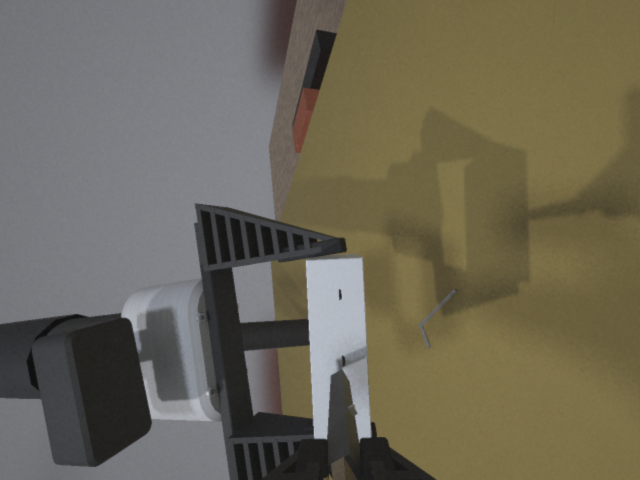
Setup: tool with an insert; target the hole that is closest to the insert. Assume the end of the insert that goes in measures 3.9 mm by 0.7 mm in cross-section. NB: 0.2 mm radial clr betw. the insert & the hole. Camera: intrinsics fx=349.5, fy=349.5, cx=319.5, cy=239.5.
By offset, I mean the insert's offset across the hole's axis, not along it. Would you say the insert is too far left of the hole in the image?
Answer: Yes
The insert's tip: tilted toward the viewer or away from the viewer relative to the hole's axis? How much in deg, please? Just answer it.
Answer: 3° toward
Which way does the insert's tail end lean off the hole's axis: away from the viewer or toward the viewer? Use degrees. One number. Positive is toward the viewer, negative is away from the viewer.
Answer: -3
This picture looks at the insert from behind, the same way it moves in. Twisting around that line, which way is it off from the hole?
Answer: Counterclockwise.
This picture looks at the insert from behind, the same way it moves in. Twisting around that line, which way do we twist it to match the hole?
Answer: Clockwise.
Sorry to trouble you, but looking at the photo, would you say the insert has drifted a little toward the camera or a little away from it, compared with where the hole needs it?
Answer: away
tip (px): (339, 363)
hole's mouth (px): (343, 361)
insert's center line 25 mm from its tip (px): (341, 395)
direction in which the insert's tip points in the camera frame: [0.03, -0.04, 1.00]
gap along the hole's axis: 0 mm
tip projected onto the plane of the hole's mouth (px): (339, 363)
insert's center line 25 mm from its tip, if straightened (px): (340, 392)
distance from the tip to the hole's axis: 2 mm
